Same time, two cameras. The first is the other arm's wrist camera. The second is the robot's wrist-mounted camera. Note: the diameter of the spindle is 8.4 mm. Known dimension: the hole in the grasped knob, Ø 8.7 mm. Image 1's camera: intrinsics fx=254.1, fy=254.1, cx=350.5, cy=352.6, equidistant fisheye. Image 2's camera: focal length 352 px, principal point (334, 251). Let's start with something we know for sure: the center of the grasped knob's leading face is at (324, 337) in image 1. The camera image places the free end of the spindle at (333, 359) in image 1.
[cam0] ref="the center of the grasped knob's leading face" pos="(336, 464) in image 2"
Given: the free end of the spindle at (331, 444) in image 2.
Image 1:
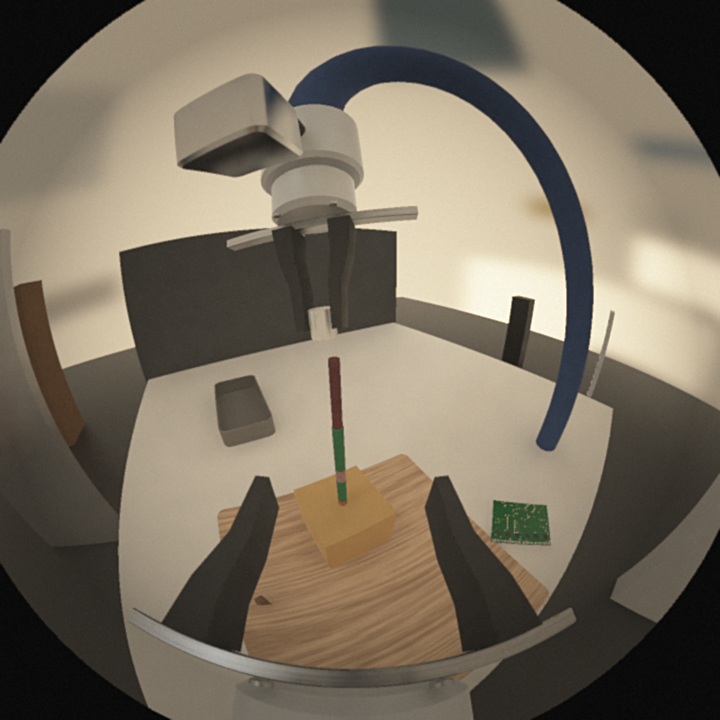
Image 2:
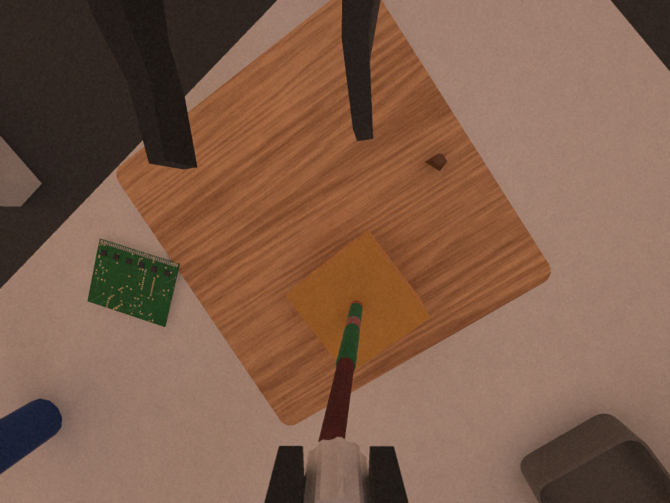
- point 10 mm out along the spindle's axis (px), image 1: (333, 345)
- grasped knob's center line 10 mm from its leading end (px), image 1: (322, 321)
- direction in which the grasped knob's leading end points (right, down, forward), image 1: [0.12, 0.94, 0.31]
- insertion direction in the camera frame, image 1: [0.02, 0.93, 0.38]
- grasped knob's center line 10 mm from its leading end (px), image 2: (336, 497)
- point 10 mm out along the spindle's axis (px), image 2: (326, 466)
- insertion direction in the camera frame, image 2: [0.11, -0.11, 0.99]
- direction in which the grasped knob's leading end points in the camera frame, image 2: [0.00, -0.17, 0.99]
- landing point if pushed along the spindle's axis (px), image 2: (342, 424)
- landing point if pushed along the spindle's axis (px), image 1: (326, 363)

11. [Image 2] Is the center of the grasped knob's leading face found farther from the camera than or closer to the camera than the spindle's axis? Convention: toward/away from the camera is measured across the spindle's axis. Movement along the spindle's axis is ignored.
closer

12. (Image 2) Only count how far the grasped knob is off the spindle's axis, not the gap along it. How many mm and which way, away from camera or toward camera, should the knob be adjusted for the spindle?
7.5 mm away from the camera.

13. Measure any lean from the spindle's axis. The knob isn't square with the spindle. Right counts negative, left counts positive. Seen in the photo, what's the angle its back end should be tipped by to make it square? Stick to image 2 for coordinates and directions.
7°

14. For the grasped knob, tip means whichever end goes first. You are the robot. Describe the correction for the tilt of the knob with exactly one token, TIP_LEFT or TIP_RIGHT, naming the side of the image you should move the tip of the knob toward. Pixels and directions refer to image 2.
TIP_RIGHT

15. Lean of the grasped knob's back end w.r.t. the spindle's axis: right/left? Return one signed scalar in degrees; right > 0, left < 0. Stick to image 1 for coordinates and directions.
-5

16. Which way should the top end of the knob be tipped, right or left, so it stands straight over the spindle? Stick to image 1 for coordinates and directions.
It should be tipped right.
